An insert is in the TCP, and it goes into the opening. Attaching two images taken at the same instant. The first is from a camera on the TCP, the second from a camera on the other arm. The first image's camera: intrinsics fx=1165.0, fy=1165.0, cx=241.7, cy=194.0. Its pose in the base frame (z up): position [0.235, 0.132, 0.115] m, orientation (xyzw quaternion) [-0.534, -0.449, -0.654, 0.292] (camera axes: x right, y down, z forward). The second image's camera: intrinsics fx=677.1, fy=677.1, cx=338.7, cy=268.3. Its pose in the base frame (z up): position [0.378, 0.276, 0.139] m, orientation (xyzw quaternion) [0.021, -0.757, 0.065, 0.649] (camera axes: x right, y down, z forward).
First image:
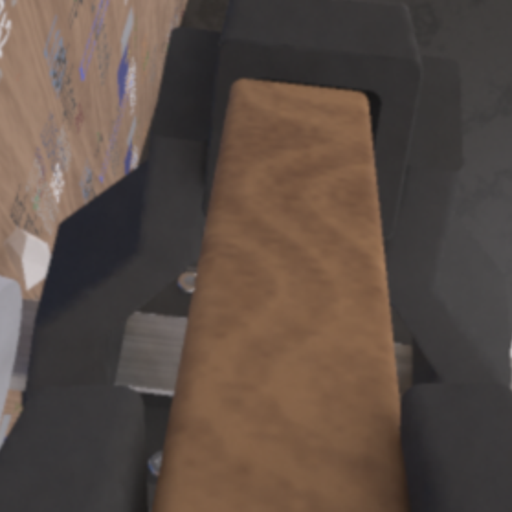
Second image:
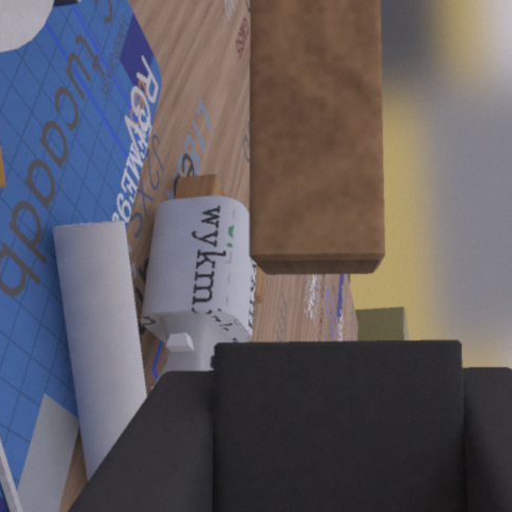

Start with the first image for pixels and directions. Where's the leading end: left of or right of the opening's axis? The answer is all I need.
left
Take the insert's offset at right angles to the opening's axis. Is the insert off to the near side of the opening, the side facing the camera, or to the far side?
near
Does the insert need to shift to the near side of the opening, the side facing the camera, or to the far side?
far
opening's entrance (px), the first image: x=308, y=144
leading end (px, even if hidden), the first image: x=292, y=146
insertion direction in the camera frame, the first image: [0.06, -0.44, 0.90]
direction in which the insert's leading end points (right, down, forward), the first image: [0.06, -0.44, 0.90]
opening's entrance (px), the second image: x=337, y=342
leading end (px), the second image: x=318, y=267
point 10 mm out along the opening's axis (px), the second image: x=336, y=262
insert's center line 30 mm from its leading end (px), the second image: x=316, y=50
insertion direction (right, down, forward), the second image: [0.01, 0.99, -0.12]
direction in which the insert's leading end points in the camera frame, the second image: [0.01, 0.99, -0.12]
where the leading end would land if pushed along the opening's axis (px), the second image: x=319, y=343
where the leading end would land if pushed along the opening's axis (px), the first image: x=294, y=116
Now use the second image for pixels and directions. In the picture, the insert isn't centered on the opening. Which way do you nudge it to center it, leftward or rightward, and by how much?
Rightward, 2.4 mm
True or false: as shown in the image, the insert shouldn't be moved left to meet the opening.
True
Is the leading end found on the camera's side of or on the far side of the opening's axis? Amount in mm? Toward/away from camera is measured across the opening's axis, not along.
far side, 3.8 mm
